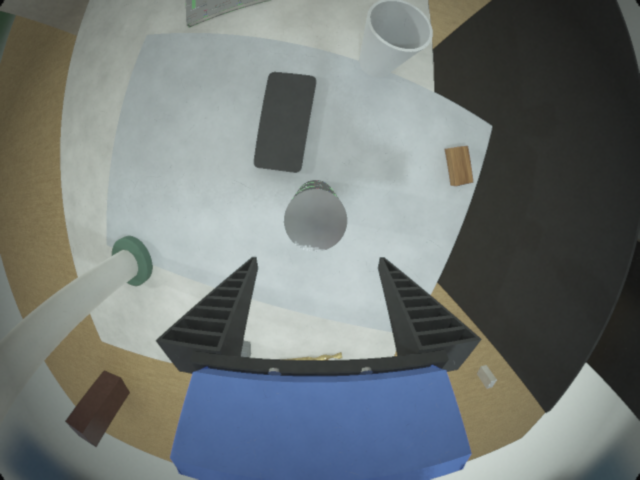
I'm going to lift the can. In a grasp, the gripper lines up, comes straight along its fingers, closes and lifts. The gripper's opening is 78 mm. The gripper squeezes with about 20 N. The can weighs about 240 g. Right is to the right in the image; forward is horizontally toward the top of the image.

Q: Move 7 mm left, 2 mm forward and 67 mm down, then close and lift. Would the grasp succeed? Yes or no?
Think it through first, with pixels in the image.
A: Open fingertips: (266, 232) and (353, 232)
Their height above the table: 121 mm
Way in: clear.
The fingers overlap it by 14 mm from their tips.
Width at the pads: 49 mm
Once gripped, the pads press on it about 20° from head-on.
Weight: about 240 g
Center of mass: (315, 207)
The pads can hold that.
Answer: Yes

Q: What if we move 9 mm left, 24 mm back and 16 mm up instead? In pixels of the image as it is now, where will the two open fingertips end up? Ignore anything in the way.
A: (241, 307) and (366, 308)

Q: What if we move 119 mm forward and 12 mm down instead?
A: (256, 79) and (378, 80)
